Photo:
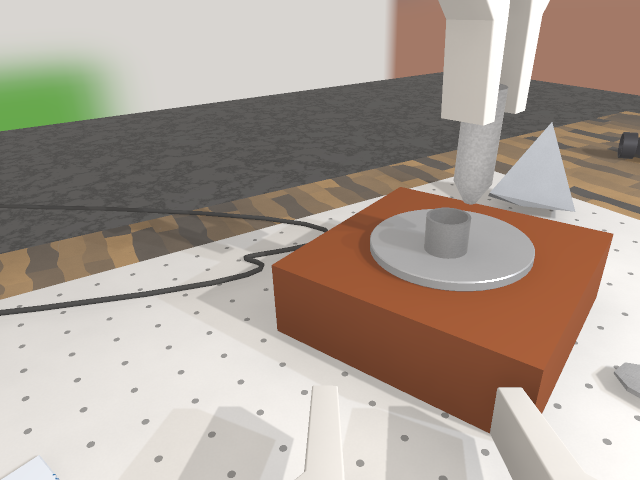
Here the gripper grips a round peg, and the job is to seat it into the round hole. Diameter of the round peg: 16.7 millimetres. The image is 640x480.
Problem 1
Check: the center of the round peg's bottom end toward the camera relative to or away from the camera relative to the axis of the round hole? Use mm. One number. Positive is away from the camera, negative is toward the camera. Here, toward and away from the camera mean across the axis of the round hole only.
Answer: 11.1
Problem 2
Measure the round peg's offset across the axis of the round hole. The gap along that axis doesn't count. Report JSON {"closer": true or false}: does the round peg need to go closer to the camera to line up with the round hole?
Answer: {"closer": true}
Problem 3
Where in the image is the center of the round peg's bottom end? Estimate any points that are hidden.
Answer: (469, 201)
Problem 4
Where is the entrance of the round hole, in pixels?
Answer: (448, 216)
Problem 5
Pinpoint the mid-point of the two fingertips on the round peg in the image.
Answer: (483, 114)
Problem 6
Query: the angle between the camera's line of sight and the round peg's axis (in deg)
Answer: 66.1°
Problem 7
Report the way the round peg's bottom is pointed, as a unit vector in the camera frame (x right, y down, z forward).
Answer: [0.02, 0.87, 0.49]
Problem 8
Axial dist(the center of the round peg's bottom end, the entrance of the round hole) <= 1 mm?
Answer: No
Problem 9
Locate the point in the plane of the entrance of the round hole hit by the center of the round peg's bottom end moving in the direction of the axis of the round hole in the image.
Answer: (469, 208)
